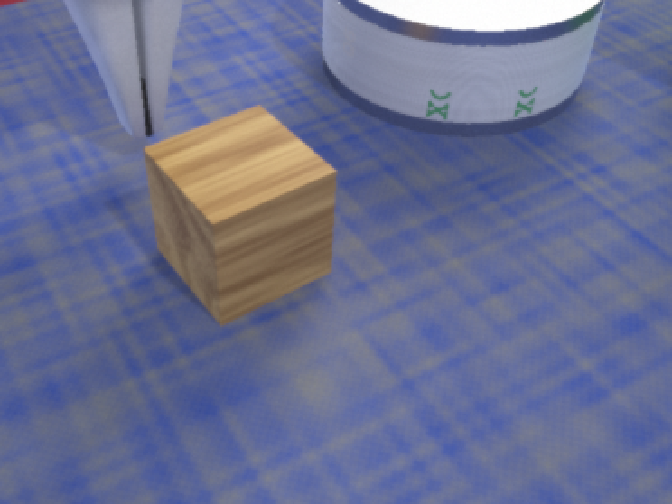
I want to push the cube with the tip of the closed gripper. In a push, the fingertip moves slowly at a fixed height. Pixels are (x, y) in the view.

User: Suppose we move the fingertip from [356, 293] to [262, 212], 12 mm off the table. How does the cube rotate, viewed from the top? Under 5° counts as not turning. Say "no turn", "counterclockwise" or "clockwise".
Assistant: counterclockwise
